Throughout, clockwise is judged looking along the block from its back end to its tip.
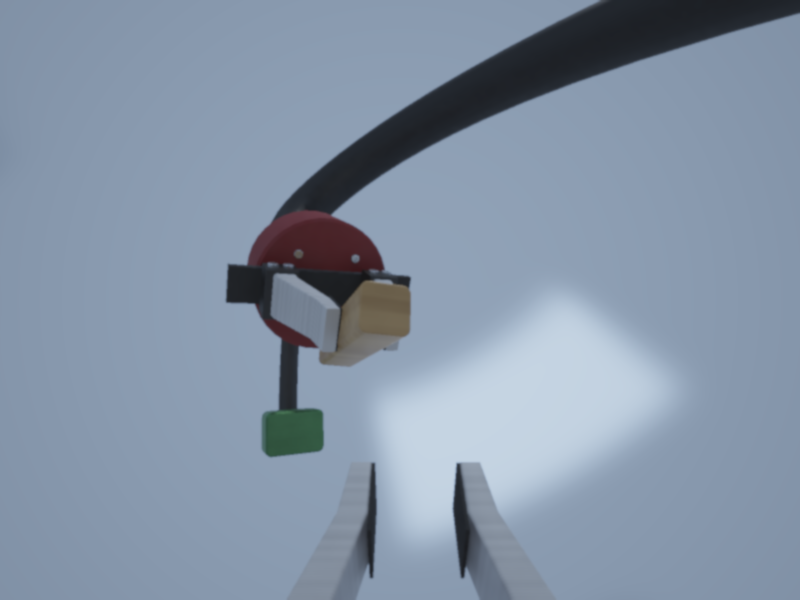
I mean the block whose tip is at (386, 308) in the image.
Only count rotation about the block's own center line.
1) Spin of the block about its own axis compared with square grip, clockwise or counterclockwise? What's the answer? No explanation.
Counterclockwise
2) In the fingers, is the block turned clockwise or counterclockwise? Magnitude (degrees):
7° counterclockwise
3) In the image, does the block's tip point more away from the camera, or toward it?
Toward
